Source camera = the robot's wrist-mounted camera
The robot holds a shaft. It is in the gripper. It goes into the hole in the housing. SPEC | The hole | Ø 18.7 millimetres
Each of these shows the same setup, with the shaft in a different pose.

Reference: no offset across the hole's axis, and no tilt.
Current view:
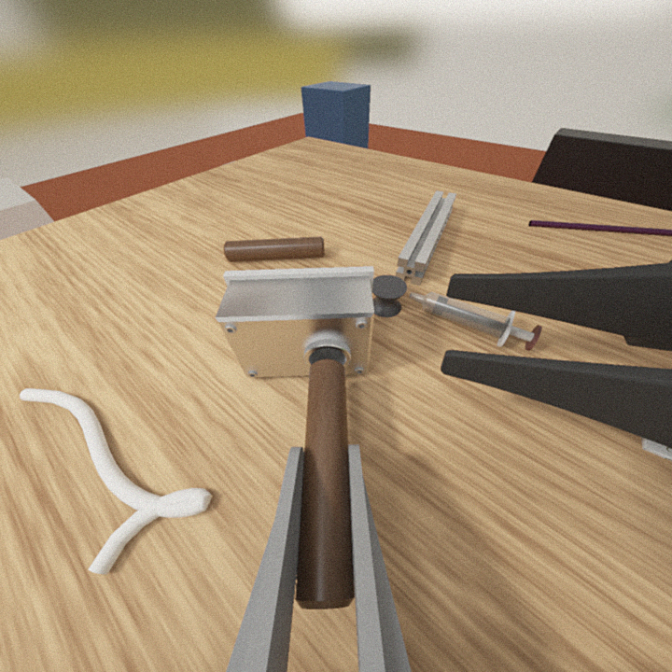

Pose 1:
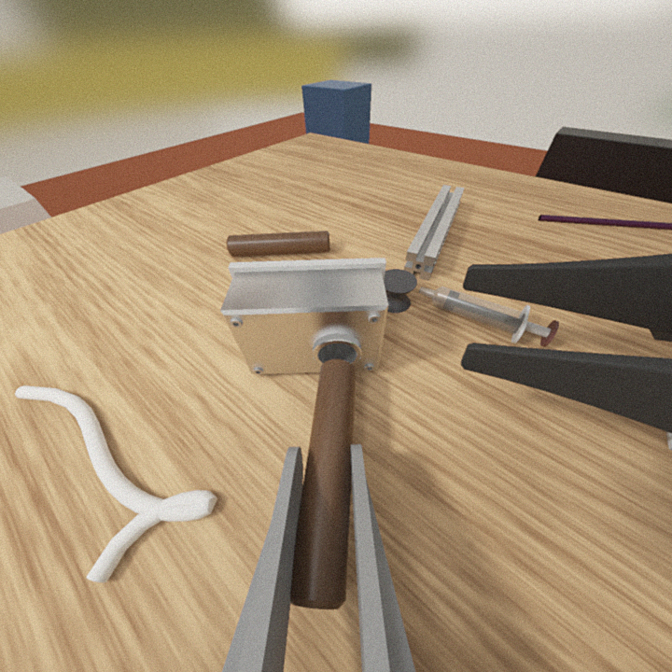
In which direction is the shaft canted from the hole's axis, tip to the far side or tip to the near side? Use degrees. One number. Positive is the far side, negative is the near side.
0
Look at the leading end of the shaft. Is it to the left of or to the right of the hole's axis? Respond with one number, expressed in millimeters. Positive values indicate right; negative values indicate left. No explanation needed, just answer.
0.5
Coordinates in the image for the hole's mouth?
[337, 355]
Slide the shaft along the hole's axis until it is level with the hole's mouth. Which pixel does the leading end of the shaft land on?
[338, 362]
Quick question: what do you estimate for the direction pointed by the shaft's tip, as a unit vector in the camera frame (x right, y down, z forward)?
[0.07, -0.76, 0.65]

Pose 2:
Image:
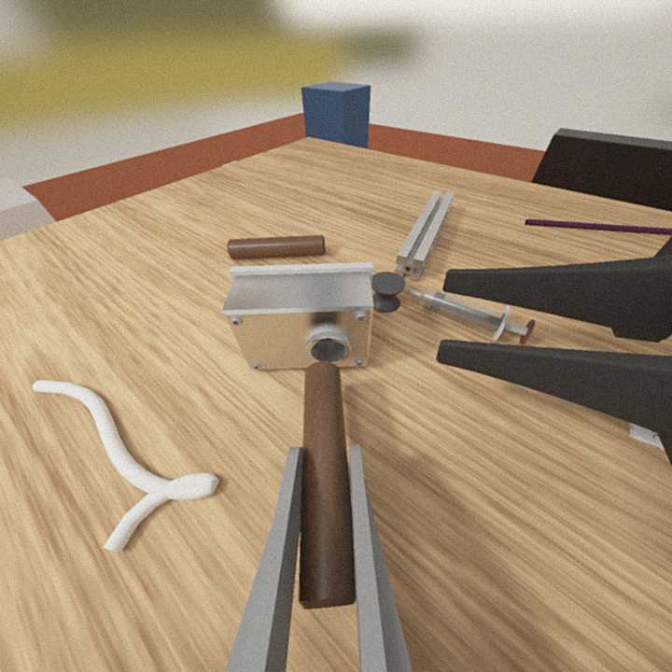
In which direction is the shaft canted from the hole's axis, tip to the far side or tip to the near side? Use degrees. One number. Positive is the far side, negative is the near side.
3
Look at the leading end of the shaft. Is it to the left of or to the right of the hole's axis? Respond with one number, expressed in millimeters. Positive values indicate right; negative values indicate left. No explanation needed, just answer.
-3.0
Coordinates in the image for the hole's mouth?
[328, 352]
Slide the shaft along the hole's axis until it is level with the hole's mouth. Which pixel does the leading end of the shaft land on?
[322, 352]
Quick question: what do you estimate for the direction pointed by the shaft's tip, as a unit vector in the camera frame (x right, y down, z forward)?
[-0.07, -0.72, 0.69]

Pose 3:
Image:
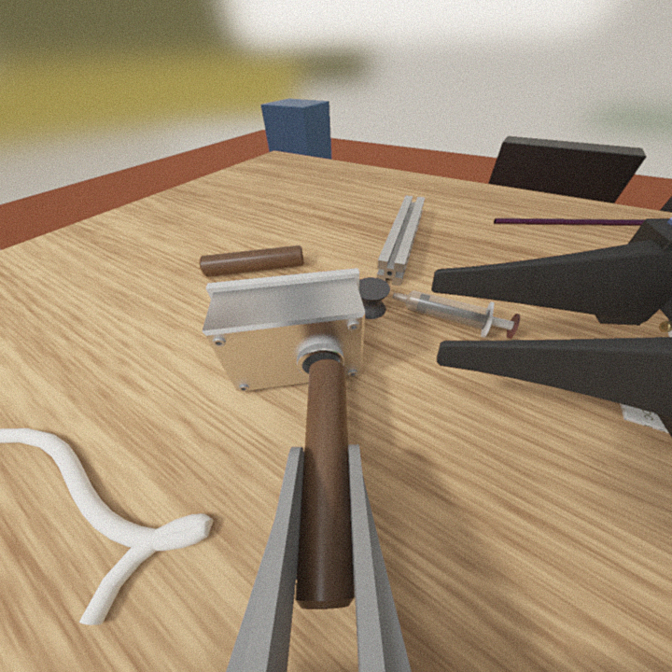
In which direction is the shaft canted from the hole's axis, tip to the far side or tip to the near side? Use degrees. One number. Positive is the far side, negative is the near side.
-2
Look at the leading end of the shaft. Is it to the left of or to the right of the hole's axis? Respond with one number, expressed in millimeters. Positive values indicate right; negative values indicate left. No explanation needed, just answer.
2.9
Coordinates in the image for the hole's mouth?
[321, 364]
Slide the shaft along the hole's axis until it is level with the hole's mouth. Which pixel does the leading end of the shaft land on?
[326, 363]
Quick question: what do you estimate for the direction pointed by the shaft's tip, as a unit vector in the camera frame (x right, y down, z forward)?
[-0.03, -0.75, 0.66]

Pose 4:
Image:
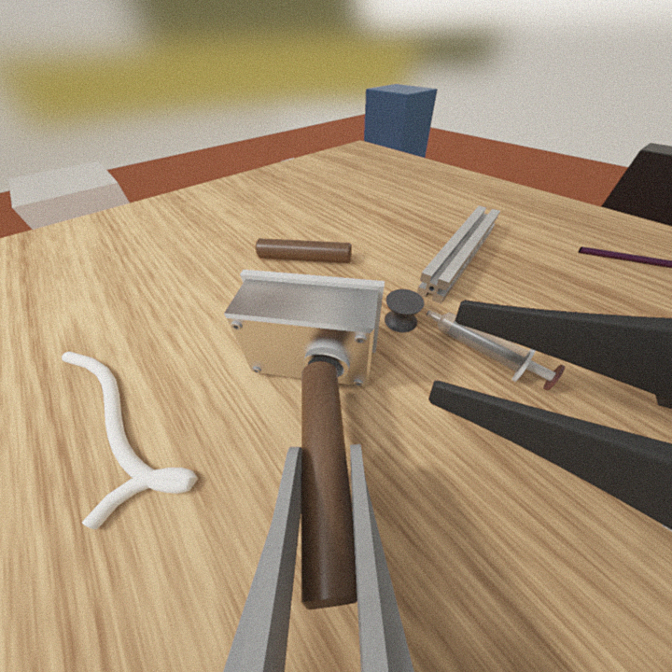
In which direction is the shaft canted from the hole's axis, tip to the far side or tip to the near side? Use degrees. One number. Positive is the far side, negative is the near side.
6
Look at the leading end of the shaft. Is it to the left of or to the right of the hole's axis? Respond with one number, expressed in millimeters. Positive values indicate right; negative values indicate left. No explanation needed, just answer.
-2.8
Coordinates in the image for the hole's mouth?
[325, 368]
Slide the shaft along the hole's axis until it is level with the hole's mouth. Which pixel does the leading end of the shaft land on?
[320, 365]
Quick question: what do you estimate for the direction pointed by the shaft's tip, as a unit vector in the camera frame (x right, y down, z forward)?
[-0.10, -0.72, 0.69]

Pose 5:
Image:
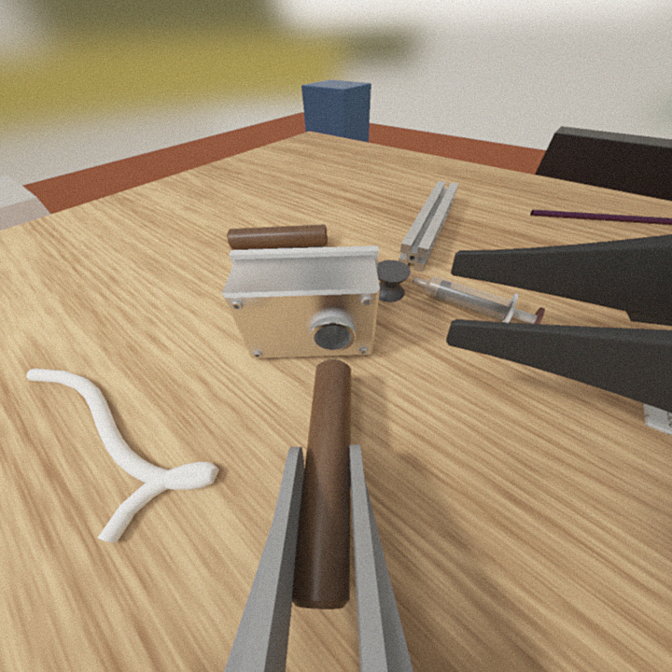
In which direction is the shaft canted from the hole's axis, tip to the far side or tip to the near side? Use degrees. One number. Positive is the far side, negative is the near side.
0
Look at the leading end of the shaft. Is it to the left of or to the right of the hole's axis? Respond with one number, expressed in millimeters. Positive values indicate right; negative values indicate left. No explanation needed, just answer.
0.5
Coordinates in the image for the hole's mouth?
[332, 338]
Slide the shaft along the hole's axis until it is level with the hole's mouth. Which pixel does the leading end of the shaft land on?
[333, 346]
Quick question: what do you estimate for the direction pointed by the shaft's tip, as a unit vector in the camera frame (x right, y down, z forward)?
[0.03, -0.75, 0.66]

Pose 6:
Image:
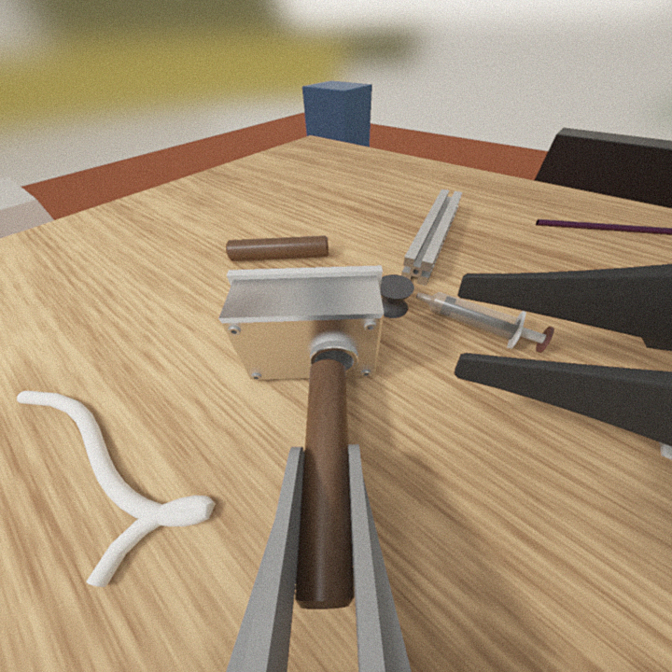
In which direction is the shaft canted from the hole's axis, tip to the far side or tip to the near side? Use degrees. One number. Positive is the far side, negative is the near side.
0
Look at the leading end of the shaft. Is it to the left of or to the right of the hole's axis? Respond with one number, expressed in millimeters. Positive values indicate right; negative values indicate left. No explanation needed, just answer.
-3.0
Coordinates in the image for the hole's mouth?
[334, 362]
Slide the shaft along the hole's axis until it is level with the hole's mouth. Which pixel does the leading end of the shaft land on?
[327, 365]
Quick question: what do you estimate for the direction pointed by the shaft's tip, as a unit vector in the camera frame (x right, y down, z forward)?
[-0.02, -0.75, 0.66]

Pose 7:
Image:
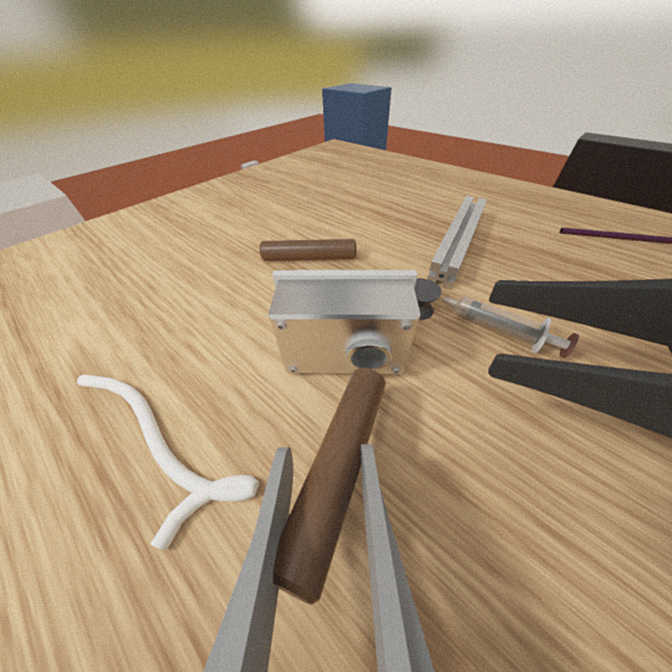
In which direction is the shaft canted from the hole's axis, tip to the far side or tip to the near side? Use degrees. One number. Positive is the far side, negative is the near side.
10
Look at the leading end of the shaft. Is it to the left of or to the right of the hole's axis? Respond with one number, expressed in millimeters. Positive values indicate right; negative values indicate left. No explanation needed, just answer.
-0.1
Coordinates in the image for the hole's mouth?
[368, 359]
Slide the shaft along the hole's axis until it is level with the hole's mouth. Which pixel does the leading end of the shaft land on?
[368, 361]
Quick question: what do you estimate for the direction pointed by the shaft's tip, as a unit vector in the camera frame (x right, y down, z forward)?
[0.34, -0.61, 0.71]
